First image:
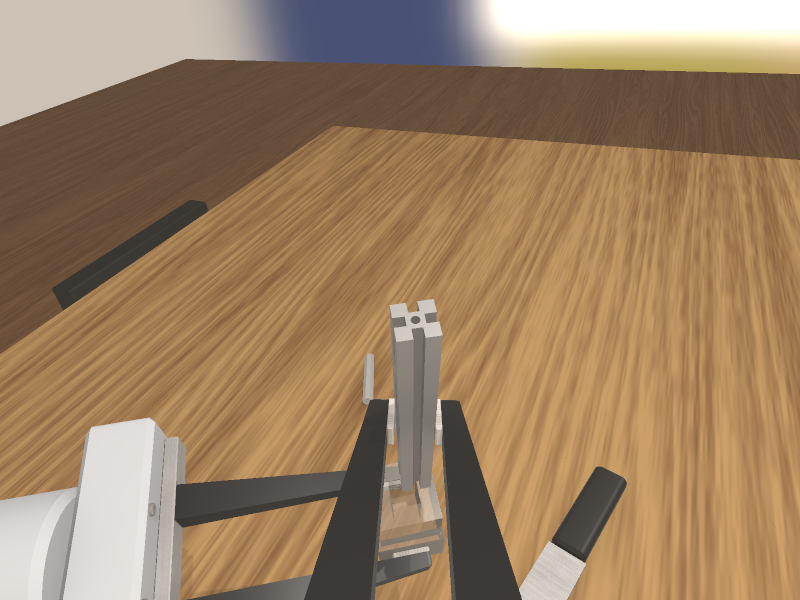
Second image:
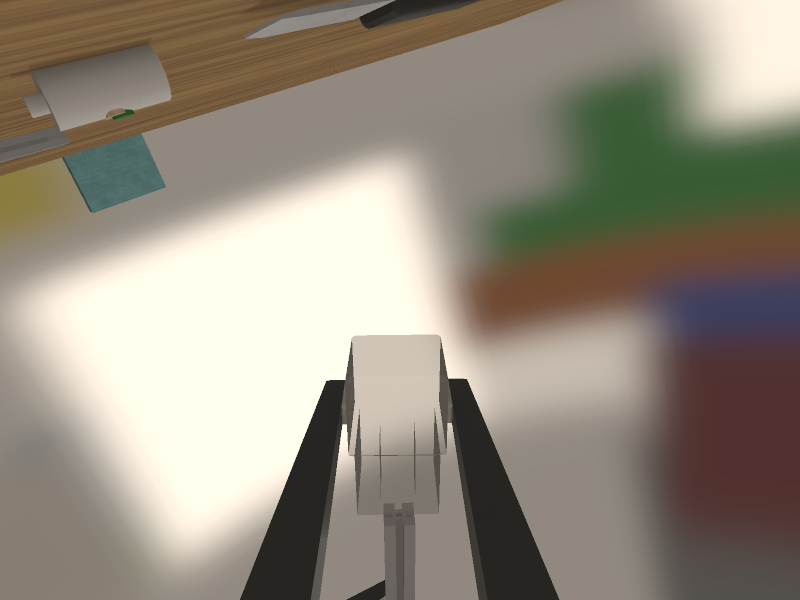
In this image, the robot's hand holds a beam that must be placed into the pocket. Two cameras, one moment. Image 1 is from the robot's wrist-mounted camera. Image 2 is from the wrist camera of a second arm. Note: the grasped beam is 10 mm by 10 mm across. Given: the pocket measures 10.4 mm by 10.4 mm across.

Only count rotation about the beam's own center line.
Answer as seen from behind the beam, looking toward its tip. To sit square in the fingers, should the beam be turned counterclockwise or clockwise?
Clockwise
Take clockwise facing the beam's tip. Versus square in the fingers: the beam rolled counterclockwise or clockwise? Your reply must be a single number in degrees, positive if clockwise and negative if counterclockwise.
+10
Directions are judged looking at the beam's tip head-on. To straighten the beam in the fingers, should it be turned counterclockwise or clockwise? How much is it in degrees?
Counterclockwise, 10 degrees
